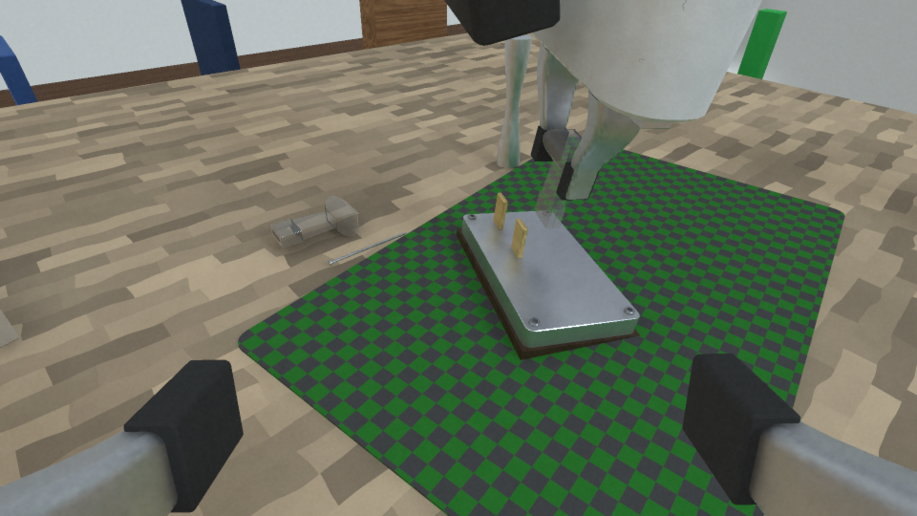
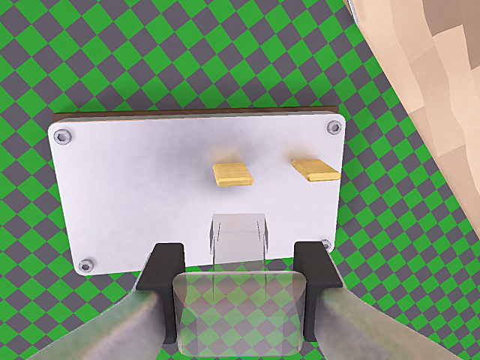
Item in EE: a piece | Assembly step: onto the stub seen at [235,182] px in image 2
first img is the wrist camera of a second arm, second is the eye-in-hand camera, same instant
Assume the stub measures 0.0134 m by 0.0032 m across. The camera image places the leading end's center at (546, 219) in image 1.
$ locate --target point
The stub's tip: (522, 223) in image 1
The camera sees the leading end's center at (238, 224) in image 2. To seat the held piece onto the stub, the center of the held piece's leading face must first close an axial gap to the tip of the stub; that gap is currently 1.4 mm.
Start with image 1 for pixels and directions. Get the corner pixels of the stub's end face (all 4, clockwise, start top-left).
(517, 218), (519, 218), (527, 228), (524, 228)
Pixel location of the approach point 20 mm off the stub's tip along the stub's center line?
(528, 192)
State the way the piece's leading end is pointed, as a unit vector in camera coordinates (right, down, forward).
[-0.14, 0.73, 0.66]
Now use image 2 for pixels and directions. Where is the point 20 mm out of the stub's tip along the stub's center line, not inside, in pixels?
(244, 204)
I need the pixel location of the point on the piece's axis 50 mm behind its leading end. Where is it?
(239, 323)
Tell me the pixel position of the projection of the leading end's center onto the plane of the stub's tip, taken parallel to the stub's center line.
(238, 222)
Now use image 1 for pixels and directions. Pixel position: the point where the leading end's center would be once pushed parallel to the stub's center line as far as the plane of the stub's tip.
(545, 221)
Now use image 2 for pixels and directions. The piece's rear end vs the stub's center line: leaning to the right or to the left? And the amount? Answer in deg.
left, 7.4°
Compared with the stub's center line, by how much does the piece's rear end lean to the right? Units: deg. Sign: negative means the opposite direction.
-7.4
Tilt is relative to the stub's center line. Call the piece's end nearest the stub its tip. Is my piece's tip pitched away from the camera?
Yes.
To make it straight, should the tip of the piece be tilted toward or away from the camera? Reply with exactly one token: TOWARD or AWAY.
TOWARD
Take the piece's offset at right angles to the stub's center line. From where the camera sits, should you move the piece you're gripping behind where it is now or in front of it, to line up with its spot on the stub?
In front
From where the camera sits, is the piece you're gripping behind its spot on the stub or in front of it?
Behind
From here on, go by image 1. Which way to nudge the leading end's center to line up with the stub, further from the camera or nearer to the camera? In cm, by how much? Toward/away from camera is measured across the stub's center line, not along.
nearer, 0.83 cm
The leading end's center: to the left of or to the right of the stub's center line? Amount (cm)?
right, 1.33 cm
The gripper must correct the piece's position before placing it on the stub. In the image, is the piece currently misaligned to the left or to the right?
To the right
